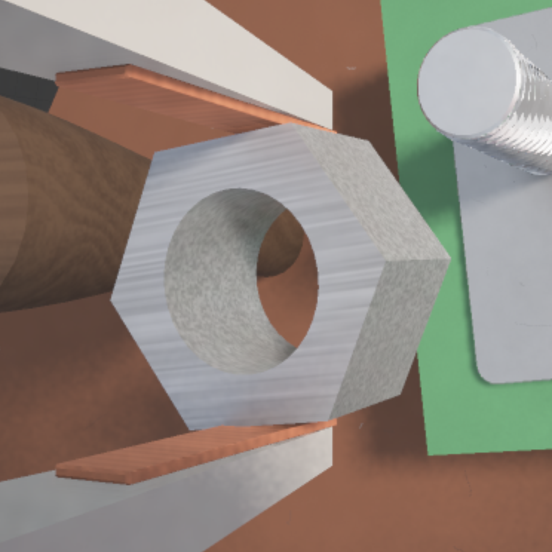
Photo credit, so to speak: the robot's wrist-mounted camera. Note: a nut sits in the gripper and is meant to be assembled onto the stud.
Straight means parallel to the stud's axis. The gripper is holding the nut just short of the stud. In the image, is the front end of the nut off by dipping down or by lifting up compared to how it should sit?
up
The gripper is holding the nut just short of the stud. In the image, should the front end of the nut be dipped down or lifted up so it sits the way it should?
down
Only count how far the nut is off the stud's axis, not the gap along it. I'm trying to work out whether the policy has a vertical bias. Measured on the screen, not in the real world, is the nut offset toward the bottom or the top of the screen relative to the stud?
Bottom
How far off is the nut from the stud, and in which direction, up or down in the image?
40.3 mm down
